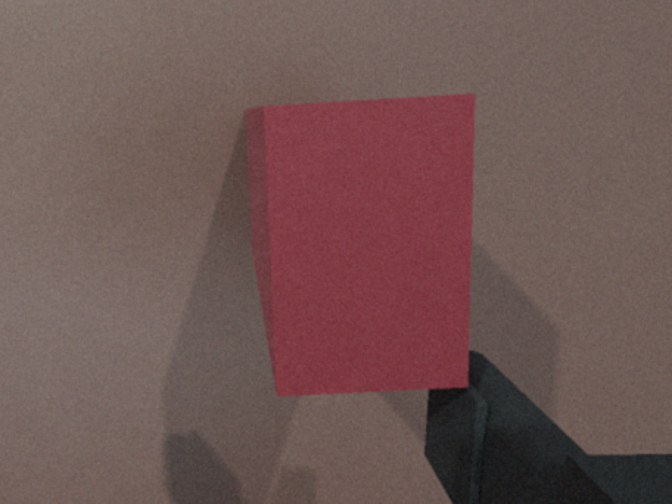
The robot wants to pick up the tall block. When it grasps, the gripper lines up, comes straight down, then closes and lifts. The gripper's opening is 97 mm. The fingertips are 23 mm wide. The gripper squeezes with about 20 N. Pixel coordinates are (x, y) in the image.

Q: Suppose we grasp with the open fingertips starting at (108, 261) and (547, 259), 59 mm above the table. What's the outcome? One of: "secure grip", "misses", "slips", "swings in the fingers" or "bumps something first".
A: secure grip
